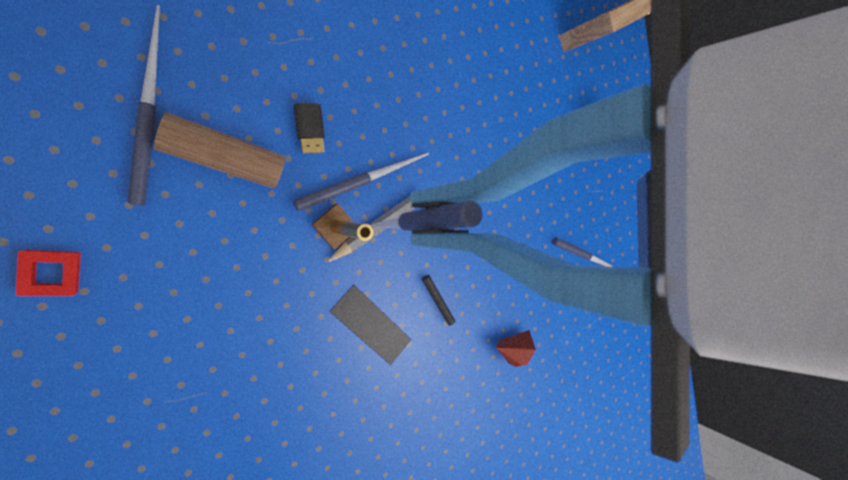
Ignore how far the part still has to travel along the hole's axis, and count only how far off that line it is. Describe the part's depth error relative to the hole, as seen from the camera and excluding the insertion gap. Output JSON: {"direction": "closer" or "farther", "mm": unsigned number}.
{"direction": "farther", "mm": 2}
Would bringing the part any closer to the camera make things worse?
No
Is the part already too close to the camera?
No
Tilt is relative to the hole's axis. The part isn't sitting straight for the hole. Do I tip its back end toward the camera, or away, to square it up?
Away
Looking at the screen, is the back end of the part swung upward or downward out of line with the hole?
upward
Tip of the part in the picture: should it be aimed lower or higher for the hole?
higher
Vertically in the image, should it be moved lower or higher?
Lower
